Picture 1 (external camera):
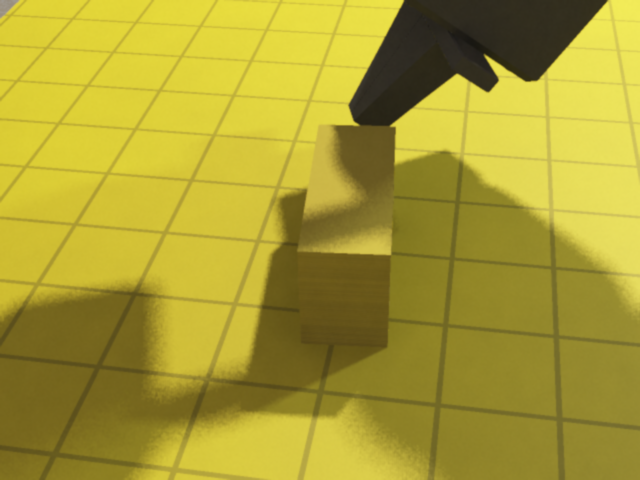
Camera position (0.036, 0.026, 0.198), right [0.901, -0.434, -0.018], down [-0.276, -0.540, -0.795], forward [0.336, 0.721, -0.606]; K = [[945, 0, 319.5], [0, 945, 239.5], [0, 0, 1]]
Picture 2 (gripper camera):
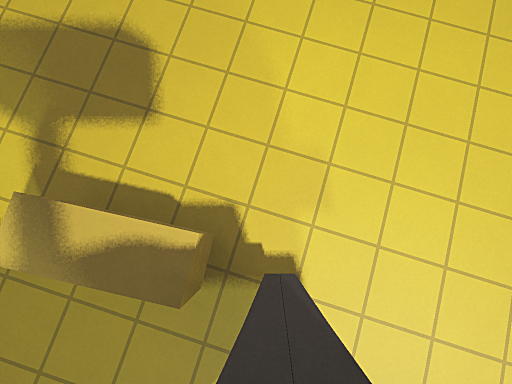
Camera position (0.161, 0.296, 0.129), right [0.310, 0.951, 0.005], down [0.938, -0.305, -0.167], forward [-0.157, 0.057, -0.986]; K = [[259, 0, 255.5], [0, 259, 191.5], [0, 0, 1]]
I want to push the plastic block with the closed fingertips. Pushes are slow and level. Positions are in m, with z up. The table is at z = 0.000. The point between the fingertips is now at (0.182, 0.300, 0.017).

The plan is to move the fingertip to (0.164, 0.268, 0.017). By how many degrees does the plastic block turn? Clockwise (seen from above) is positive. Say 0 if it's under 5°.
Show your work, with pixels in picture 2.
The push goes from (279, 283) to (193, 263).
In picture 2, it goes mostly left.
The center of mass is at (119, 246).
The push's line passes through the center of mass.
Pushing left, through the center of mass, slides it with almost no turn.
Answer: 0

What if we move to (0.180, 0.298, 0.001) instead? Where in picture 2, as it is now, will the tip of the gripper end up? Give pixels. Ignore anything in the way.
(271, 274)

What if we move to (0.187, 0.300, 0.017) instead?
(282, 295)

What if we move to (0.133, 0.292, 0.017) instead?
(225, 177)
